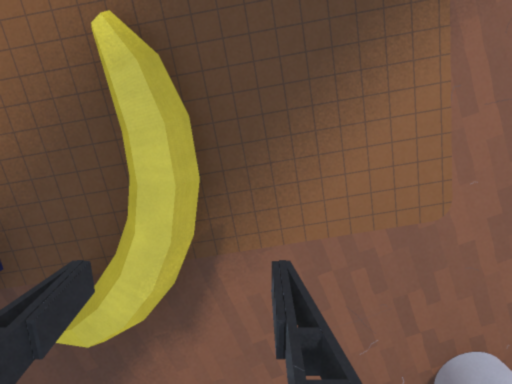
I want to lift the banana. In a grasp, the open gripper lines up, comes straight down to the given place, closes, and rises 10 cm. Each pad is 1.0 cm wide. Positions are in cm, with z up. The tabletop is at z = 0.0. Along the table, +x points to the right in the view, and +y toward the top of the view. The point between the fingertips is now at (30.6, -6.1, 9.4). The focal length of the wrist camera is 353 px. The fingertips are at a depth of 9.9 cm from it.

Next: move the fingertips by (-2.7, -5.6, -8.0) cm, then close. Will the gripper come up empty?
Yes.

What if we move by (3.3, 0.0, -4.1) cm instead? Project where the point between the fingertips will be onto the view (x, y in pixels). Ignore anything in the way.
(287, 222)

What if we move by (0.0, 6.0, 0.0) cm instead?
(166, 45)

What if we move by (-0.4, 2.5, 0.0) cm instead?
(161, 190)
